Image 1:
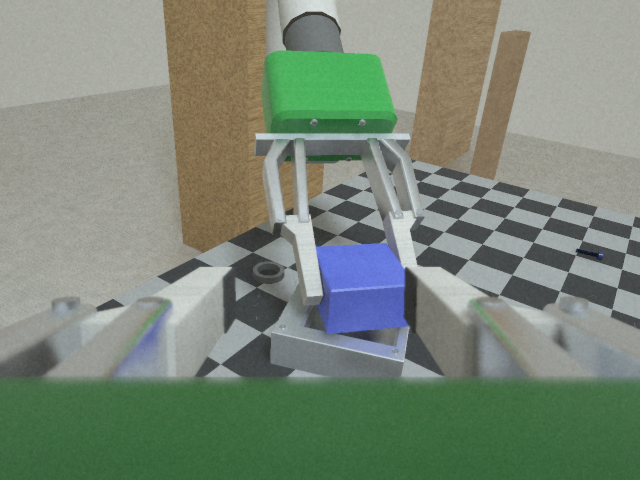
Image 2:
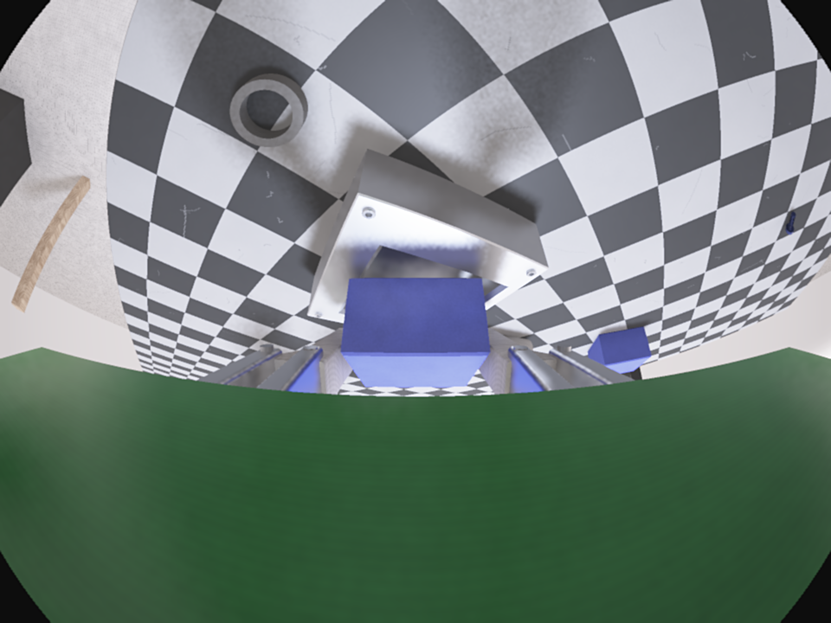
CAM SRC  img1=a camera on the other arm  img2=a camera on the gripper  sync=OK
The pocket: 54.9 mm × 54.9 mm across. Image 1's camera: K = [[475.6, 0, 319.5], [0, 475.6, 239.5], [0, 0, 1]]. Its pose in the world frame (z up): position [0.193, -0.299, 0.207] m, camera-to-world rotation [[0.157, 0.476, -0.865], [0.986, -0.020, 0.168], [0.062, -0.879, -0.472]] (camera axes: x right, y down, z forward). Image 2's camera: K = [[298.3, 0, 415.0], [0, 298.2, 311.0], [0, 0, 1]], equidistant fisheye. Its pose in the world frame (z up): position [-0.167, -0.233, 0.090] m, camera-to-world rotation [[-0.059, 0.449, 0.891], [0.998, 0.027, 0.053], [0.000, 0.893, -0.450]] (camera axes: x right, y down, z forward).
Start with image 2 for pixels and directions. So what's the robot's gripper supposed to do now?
Twist the held workpiece 27 degrees clockwise, as seen from its tail end. Then push it straight in.
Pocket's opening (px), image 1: [356, 308]
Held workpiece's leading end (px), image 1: [356, 306]
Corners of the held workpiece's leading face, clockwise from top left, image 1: [311, 287], [380, 282], [406, 326], [328, 334]
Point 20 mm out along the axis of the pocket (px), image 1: [359, 282]
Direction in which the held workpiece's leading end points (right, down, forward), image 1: [-0.06, 0.88, 0.47]
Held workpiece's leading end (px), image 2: [415, 307]
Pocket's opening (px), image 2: [416, 300]
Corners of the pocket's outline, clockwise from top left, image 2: [382, 249], [502, 287], [437, 332], [342, 312]
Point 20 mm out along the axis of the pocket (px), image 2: [416, 342]
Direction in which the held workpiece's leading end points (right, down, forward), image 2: [0.00, -0.89, 0.45]
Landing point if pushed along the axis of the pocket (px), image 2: [415, 302]
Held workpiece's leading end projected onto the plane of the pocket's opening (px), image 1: [356, 309]
